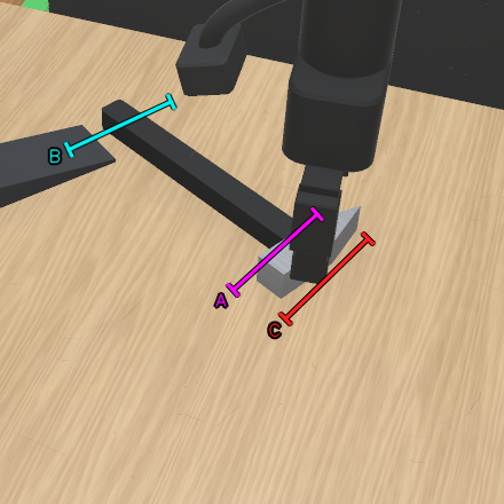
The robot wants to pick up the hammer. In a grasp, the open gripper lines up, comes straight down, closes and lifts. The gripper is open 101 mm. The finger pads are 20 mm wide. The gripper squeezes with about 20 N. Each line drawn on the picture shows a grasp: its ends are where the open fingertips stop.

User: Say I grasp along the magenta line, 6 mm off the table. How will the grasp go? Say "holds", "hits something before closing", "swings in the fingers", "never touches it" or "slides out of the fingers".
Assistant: holds
